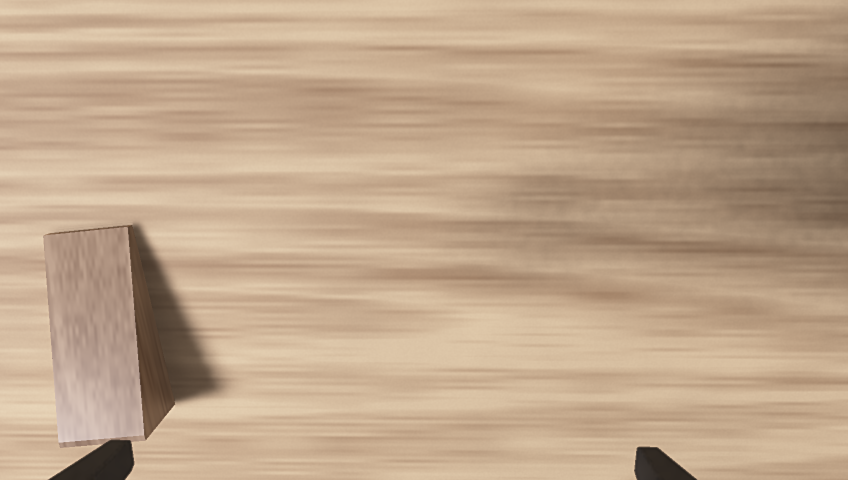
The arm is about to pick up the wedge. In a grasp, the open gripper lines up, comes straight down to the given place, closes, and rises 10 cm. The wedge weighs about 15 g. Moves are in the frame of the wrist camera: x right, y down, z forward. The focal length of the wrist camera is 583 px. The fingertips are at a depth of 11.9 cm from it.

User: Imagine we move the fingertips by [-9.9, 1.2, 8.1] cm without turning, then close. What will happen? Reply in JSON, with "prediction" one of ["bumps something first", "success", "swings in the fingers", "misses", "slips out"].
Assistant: {"prediction": "success"}

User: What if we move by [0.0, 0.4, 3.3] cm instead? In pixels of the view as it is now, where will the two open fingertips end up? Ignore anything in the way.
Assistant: [195, 421] and [589, 425]

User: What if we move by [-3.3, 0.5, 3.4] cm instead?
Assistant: [72, 425] and [462, 430]

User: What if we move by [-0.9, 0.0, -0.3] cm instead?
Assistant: [82, 458] and [595, 465]
